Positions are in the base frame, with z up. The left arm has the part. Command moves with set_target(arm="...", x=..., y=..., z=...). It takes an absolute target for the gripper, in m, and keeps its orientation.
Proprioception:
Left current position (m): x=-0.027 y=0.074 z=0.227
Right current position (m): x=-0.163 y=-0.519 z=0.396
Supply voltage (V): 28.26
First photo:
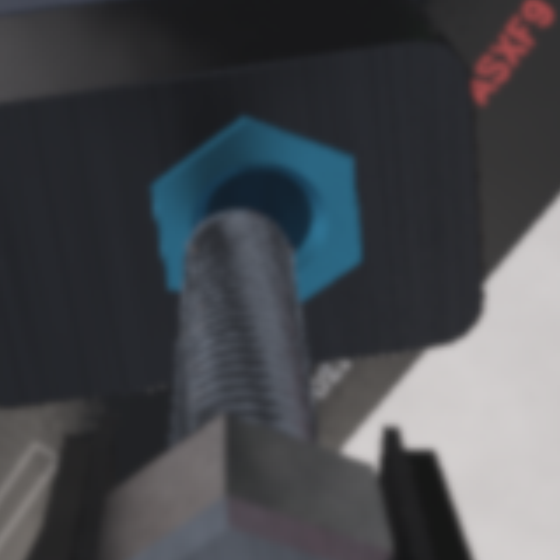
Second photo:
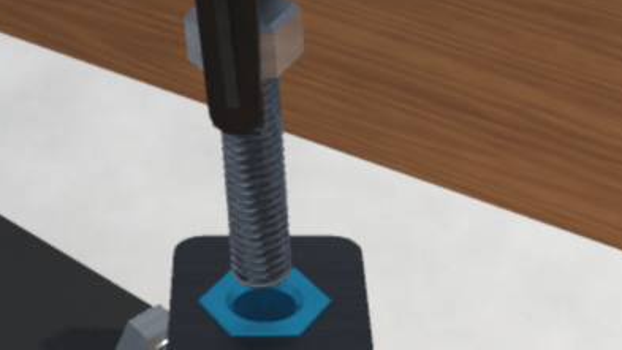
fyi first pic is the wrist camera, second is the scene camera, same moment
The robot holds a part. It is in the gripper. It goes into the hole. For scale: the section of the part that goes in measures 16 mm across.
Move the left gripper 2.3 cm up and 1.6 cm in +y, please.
set_target(arm="left", x=-0.027, y=0.090, z=0.250)
